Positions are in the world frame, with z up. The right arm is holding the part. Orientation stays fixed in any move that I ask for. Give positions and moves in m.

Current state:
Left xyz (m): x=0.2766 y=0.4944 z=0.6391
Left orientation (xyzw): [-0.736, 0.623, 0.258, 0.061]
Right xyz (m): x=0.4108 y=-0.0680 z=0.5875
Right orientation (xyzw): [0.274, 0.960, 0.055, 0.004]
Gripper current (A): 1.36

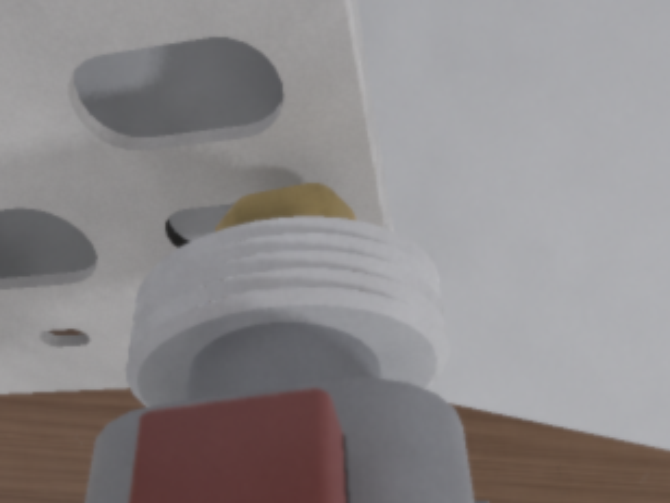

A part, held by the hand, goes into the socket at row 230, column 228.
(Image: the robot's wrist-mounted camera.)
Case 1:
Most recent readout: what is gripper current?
1.36 A
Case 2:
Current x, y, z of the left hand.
x=0.2766 y=0.4944 z=0.6391
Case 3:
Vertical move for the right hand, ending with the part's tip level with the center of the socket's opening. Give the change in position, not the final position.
x=0.0000 y=0.0000 z=-0.0079
